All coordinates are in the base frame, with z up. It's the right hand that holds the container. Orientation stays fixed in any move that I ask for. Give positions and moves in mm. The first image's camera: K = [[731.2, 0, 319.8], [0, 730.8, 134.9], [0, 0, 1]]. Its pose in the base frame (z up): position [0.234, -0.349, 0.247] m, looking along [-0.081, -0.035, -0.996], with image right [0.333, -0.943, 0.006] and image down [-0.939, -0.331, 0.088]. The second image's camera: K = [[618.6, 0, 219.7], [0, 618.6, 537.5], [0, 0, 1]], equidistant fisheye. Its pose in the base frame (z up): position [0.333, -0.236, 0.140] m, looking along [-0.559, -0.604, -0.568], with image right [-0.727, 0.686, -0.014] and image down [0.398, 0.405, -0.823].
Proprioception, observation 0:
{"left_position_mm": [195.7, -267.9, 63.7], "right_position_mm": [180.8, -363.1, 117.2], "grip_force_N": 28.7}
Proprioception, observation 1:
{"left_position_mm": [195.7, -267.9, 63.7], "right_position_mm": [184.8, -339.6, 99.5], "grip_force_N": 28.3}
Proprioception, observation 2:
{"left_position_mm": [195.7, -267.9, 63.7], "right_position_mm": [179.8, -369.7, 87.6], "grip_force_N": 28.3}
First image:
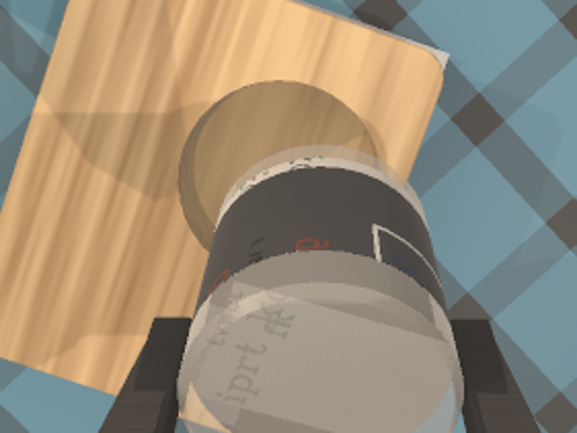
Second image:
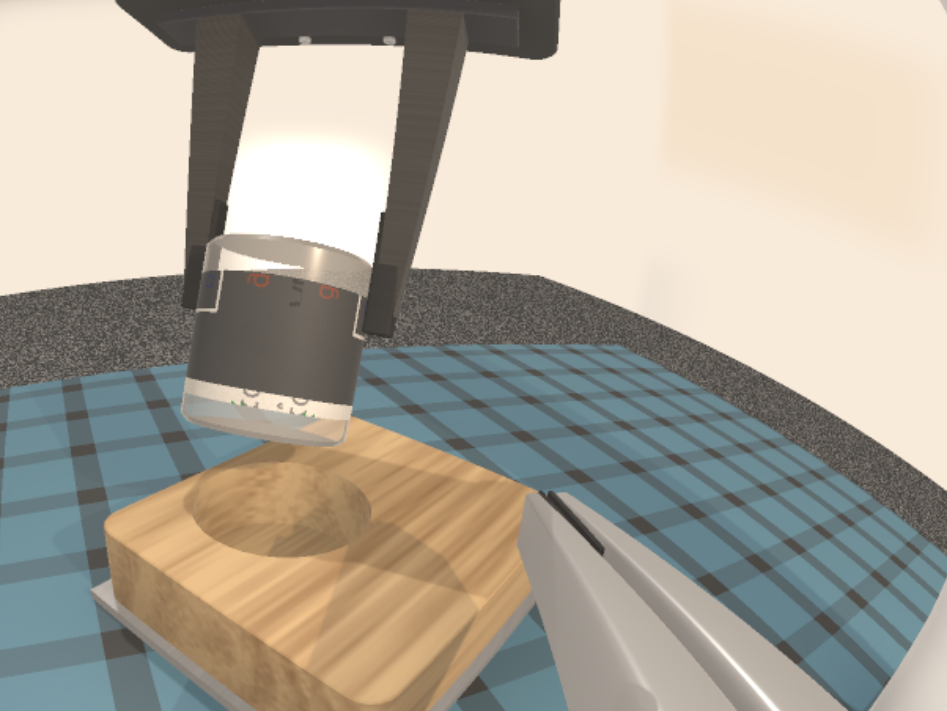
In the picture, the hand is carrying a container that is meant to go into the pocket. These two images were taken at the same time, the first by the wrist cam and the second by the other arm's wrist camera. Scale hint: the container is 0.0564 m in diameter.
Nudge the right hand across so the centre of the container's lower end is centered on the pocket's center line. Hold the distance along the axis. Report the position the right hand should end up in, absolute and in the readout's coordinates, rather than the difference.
[186.5, -354.3, 87.6]
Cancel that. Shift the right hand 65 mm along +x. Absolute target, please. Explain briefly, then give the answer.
Now at [179.8, -369.7, 87.6]
Move by [65.0, 0.0, 0.0]
x: 179.8 + 65.0 = 244.8
y: -369.7 + 0.0 = -369.7
z: 87.6 + 0.0 = 87.6
Answer: [244.8, -369.7, 87.6]
